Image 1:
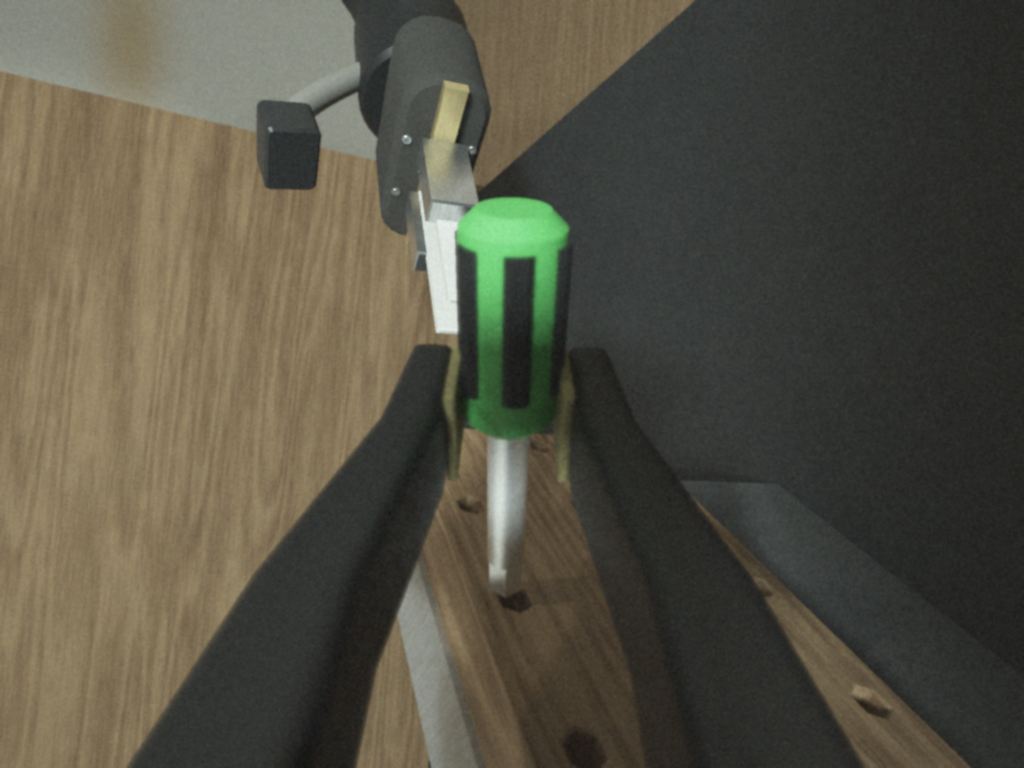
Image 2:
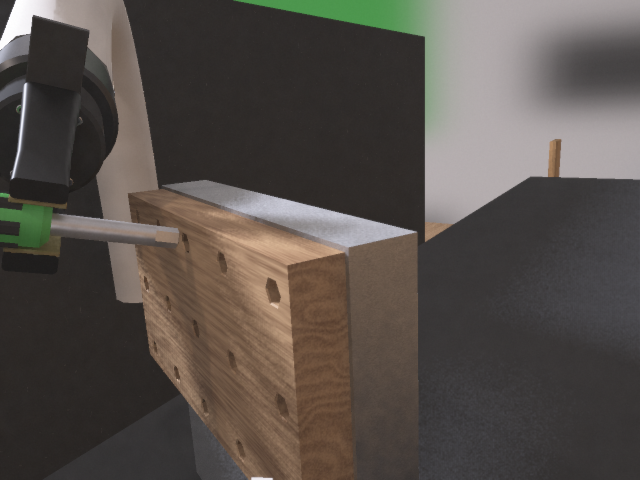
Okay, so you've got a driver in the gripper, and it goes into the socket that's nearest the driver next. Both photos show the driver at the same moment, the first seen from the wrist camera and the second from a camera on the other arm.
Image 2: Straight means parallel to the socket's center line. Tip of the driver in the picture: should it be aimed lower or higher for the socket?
higher
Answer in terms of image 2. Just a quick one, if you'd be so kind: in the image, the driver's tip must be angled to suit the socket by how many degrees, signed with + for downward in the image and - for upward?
-17°
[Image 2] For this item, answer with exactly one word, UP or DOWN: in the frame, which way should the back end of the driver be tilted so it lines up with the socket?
DOWN
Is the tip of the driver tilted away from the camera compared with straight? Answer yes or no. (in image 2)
no
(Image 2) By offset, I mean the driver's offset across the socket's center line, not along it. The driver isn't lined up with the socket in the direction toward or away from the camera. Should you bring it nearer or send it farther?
Farther
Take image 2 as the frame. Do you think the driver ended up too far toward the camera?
Yes
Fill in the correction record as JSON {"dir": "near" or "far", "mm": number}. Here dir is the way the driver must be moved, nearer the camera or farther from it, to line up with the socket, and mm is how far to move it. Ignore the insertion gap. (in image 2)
{"dir": "far", "mm": 2}
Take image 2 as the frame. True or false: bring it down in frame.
True
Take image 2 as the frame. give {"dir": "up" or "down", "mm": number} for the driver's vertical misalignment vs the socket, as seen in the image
{"dir": "up", "mm": 3}
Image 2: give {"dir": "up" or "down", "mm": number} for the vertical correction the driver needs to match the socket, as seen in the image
{"dir": "down", "mm": 3}
